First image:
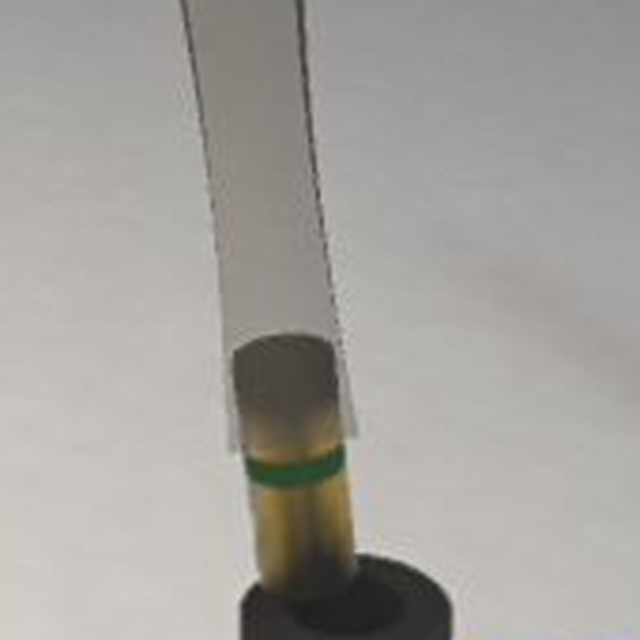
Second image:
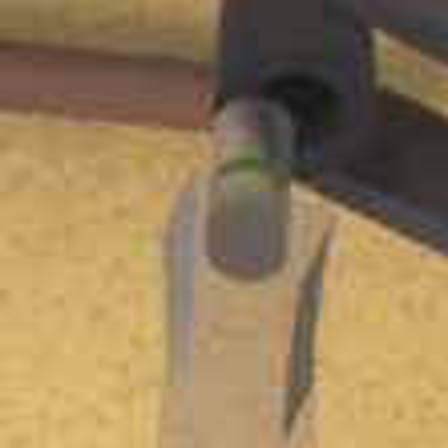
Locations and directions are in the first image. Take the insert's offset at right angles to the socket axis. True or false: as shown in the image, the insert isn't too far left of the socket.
False

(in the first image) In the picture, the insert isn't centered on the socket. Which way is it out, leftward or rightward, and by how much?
Leftward, 2.3 mm

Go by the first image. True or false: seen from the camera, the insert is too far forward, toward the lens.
False

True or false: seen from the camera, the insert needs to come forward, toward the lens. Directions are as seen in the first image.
True

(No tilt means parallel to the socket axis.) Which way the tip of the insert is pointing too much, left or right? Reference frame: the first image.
It points too much to the right.

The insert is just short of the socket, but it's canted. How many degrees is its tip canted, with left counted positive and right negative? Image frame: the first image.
-6°
